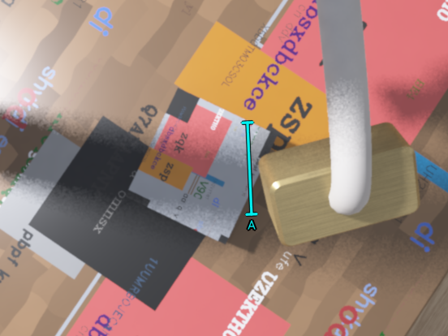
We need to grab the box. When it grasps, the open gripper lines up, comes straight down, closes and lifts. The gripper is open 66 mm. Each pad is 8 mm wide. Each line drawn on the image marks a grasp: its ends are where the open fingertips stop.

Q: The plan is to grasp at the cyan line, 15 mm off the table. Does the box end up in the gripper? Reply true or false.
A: false
